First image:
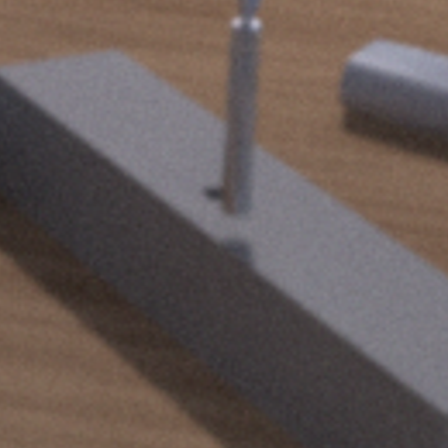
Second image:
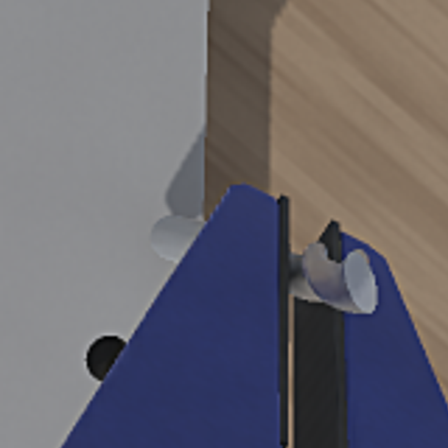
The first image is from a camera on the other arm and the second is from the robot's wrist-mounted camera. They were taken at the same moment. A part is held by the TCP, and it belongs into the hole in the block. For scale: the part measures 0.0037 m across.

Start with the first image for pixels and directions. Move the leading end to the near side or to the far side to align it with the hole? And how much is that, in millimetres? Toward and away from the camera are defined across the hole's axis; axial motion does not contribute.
far side, 11.2 mm
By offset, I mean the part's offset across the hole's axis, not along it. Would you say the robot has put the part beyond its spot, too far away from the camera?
No
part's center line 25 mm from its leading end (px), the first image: (246, 24)
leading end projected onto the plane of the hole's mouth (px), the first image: (233, 233)
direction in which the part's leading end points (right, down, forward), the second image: [-0.18, -0.08, 0.98]
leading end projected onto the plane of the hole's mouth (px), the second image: (166, 235)
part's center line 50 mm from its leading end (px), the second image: (332, 275)
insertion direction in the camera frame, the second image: [-0.14, -0.08, 0.99]
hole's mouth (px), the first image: (218, 193)
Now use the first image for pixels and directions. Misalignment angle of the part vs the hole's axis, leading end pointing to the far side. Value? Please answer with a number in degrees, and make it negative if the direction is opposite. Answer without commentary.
1
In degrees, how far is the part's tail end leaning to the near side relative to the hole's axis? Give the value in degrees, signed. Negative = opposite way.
1
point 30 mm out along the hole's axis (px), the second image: (162, 402)
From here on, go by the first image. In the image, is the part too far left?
No
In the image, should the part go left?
Yes
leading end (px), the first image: (235, 212)
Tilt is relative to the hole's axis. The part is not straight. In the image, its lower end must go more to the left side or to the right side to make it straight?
left
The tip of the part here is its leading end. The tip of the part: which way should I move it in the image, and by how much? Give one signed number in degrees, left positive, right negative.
2°
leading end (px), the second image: (171, 237)
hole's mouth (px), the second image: (109, 359)
